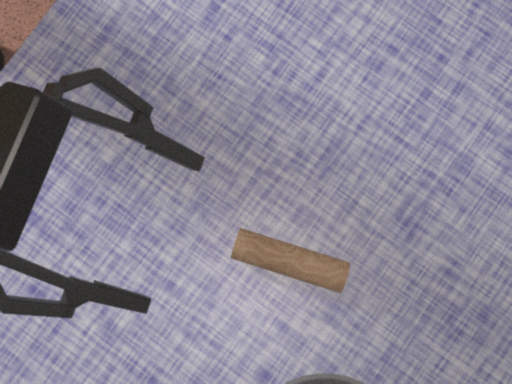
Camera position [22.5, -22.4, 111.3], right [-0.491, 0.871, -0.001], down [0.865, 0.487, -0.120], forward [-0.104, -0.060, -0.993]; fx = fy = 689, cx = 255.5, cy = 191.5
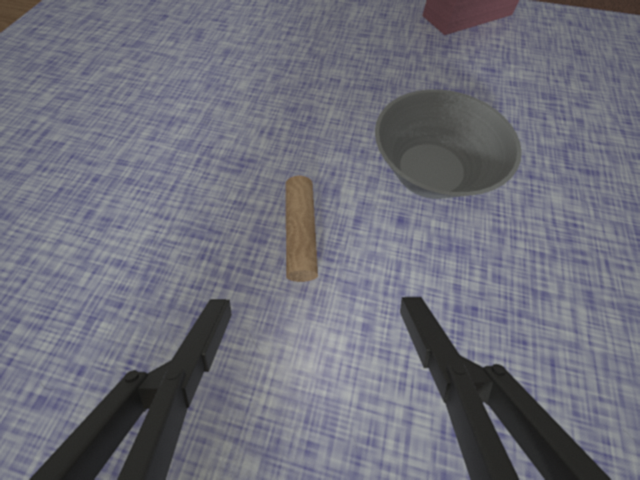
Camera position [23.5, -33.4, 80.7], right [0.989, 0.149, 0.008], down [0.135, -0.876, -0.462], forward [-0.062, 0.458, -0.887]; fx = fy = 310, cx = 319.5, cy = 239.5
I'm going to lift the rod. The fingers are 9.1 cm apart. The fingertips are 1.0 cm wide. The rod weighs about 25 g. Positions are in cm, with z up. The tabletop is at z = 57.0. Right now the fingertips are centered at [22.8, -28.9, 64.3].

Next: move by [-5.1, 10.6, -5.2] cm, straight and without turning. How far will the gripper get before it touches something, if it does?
All the way

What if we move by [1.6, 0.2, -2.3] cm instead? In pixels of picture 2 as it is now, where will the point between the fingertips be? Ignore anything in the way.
[343, 317]

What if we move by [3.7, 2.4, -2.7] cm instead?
[378, 289]

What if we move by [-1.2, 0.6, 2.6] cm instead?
[293, 274]

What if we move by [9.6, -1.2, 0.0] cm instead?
[501, 358]

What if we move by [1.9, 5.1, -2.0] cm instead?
[356, 244]

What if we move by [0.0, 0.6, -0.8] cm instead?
[317, 299]

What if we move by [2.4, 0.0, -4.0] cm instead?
[353, 328]
